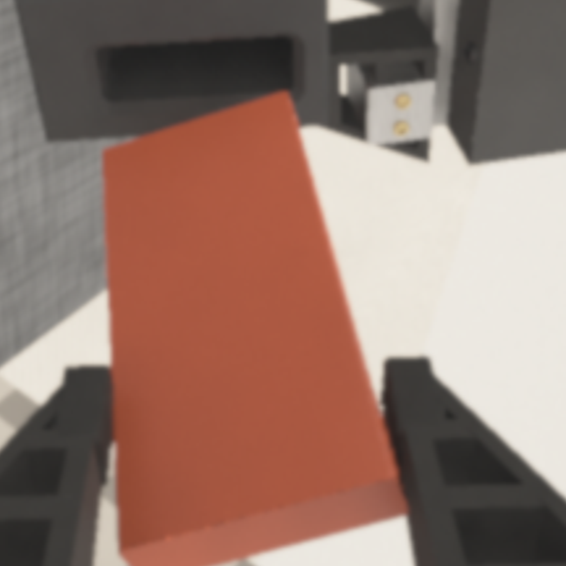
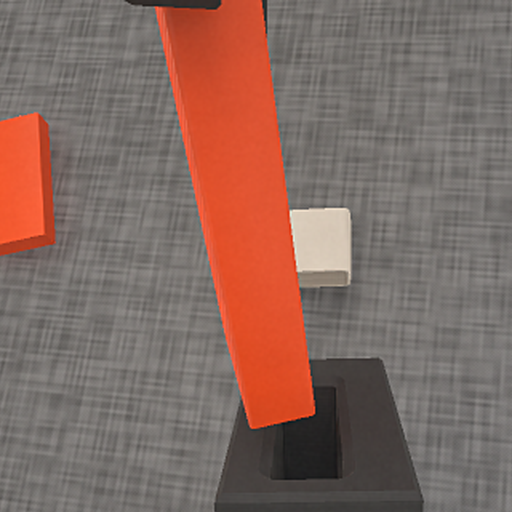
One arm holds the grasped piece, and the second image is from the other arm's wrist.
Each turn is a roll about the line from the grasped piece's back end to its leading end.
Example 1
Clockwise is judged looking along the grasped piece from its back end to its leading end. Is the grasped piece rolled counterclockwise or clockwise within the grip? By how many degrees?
counterclockwise, 15°
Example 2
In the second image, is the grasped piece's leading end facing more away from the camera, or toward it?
away
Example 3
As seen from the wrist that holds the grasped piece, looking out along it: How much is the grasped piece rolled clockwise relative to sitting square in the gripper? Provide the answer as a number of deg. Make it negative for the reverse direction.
-15
